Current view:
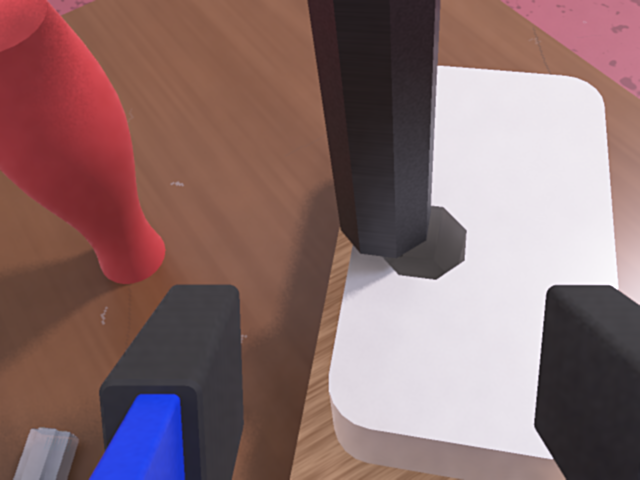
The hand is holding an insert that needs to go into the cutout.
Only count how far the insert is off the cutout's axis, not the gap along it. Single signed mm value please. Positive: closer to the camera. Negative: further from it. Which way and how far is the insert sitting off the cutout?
-1.5

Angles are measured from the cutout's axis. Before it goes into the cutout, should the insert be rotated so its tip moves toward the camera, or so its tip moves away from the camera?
It should be rotated so its tip moves away from the camera.

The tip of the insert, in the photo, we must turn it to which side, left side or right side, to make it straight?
left

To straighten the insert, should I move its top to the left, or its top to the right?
Top to the right

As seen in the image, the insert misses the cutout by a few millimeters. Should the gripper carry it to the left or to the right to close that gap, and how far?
To the right, 9.7 mm

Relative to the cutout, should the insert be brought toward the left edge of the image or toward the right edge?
It should be brought toward the right edge.

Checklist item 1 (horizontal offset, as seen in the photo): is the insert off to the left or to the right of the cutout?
Left
